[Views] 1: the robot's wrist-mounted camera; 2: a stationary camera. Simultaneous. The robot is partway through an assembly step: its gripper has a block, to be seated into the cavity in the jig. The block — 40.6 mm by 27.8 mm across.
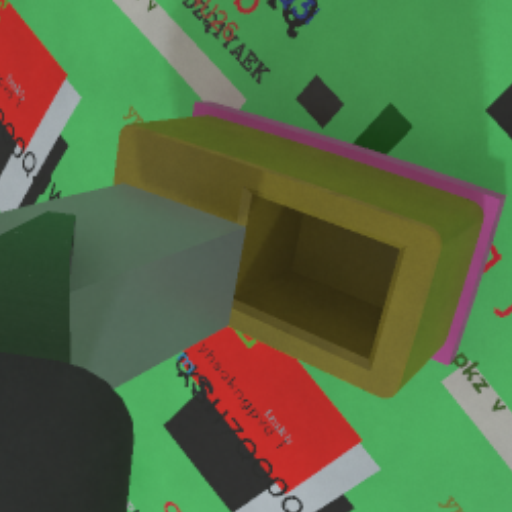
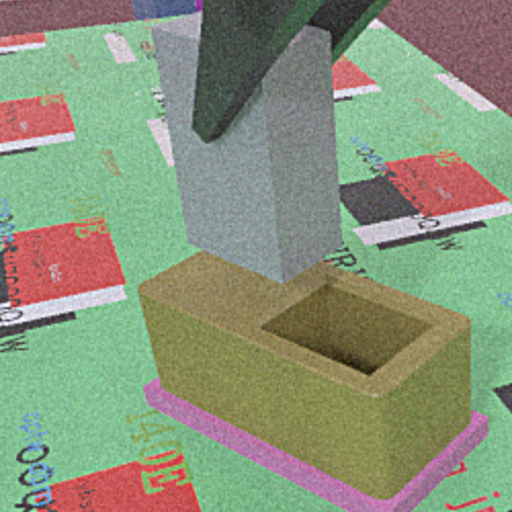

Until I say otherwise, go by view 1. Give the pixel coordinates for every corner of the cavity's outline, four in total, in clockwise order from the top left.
(248, 194), (396, 250), (365, 361), (228, 300)
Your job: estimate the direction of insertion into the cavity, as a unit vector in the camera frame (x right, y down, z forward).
[0.55, -0.25, 0.80]
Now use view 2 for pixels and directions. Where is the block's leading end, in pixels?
(265, 246)
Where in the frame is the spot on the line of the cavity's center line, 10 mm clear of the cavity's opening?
(343, 294)
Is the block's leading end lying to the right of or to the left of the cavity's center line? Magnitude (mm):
22.3 mm left
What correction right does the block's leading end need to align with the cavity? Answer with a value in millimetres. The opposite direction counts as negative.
22.3
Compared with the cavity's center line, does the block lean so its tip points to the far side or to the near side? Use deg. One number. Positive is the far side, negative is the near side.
1.0
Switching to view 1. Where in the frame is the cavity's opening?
(306, 277)
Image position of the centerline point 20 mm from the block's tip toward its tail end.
(127, 269)
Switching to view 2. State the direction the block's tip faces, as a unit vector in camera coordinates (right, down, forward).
[-0.03, 0.81, 0.59]
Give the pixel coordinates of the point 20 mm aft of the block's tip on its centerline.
(259, 189)
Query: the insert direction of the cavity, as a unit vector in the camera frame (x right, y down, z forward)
[0.00, 0.81, 0.58]
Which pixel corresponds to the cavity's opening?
(345, 321)
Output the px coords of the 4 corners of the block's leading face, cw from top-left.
(188, 244), (250, 211), (342, 247), (282, 284)
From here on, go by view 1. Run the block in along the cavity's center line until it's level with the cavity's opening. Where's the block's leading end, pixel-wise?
(212, 239)
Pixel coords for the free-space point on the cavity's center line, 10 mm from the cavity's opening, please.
(288, 286)
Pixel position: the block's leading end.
(175, 252)
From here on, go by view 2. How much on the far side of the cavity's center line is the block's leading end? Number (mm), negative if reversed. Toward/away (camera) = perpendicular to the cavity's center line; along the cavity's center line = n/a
22.5
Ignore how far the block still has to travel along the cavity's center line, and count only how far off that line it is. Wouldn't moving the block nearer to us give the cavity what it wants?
Yes
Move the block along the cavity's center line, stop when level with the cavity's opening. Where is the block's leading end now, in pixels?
(272, 291)
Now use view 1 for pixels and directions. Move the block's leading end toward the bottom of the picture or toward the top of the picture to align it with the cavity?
Down
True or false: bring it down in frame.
True
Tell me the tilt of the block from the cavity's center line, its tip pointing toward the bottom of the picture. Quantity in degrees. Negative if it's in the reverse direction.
-0.8
